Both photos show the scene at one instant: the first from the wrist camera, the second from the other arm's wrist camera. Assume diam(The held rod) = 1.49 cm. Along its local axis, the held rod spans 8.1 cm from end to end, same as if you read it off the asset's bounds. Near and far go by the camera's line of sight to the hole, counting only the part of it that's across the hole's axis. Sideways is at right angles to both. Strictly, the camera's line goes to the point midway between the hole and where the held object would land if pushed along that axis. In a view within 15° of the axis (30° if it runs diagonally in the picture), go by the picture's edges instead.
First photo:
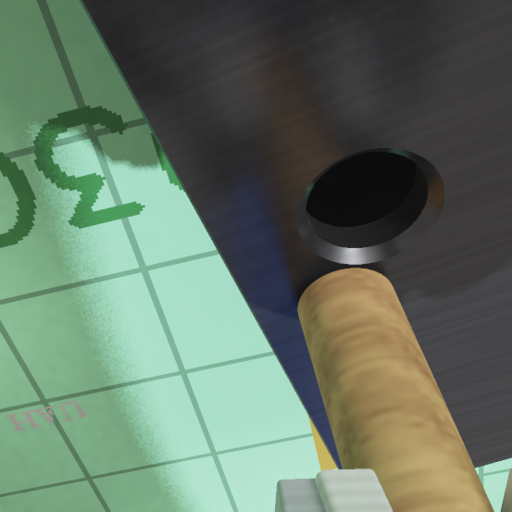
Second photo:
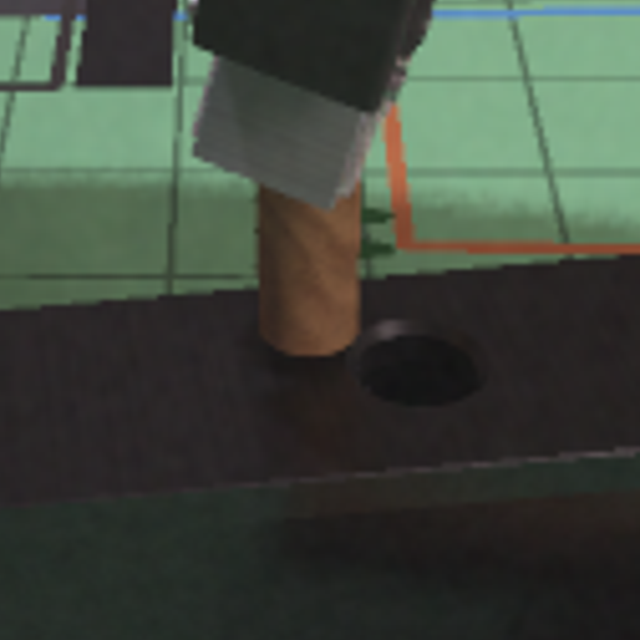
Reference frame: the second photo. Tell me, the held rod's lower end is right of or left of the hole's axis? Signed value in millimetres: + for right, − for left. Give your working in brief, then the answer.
Tip at (307, 330), hole at (417, 361)
Gap along the axis ≈ 1.2 mm
Pushed straight in, it lands at (307, 336)
Its miss has a component of 109.7 px left
Scale that way ≈ 6.8 px/mm
Offset = 109.7 / 6.8 = 16.1 mm
Answer: -16.1
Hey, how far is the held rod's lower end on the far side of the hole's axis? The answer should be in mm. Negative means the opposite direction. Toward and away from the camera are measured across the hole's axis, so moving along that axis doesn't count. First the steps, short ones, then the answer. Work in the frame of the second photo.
The second photo: tip at (307, 330), hole at (417, 361)
The first photo: tip at (344, 299), hole at (370, 209)
Let g be the gap along the axis, d the offset away from the second photo's camera, and s the offset to the right in the second photo
s ≈ -16.1 mm
In the second photo it looks 3.5 mm out along the axis: 0.79 g + 0.61 d + 0.02 s = 3.5
In the first photo it looks -9.3 mm across the axis (right is positive): -0.96 d + 0.29 s = -9.3
Solving: g = 1.1 mm, d = 4.8 mm
Answer: 4.8
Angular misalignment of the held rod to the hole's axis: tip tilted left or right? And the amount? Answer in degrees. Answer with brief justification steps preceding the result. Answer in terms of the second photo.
Tip at (307, 330)
20 mm back along its center line: (308, 220)
If it were straight, that would be at (308, 220)
The difference has a component of 0.0 px left
At about 6.9 px/mm, that's 0.0 / 6.9 = 0.0 mm
Its rear end leans asin(0.0 / 20) = 0° that way
Answer: 0 degrees
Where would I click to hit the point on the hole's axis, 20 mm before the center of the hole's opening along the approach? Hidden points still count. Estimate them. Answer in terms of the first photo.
(419, 313)
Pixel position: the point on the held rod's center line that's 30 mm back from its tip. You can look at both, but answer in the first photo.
(410, 479)
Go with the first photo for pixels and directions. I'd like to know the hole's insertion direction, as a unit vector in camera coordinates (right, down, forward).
[-0.04, -0.58, 0.81]
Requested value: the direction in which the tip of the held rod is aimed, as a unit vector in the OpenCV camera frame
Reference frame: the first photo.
[-0.04, -0.58, 0.81]
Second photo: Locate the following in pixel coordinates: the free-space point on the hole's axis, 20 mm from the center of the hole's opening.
(421, 250)
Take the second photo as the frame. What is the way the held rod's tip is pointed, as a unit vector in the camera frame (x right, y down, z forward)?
[0.08, 0.88, 0.46]
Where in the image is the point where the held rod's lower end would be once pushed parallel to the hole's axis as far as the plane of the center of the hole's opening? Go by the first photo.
(342, 294)
